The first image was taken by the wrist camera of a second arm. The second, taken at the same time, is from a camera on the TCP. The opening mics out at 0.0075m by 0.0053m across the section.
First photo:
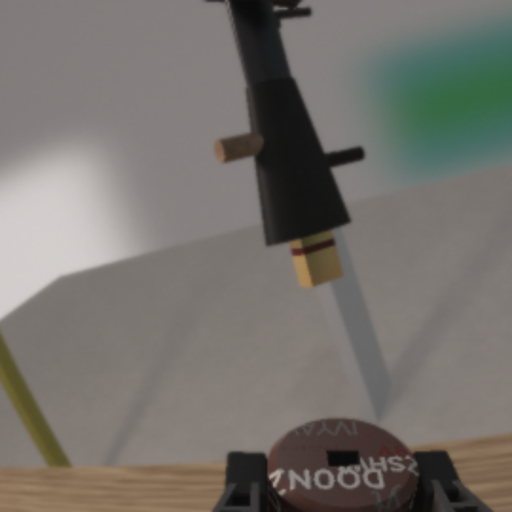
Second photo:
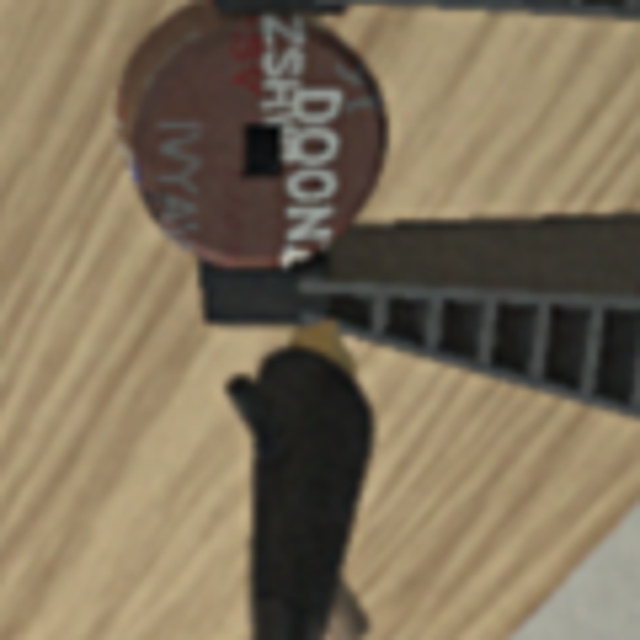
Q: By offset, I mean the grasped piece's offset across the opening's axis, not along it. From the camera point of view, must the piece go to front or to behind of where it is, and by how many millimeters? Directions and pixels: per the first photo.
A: To front, 1.5 mm
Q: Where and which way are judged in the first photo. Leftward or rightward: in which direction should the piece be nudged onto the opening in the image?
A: Rightward
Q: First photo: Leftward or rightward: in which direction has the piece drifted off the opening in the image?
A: Leftward
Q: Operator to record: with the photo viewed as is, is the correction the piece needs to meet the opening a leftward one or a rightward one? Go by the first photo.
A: Rightward
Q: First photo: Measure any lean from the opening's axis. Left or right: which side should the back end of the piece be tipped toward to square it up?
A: Right
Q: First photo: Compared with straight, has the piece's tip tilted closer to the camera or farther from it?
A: Closer to the camera.
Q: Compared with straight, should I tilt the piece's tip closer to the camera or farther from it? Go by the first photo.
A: Farther from the camera.
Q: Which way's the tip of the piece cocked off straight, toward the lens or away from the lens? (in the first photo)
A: Toward
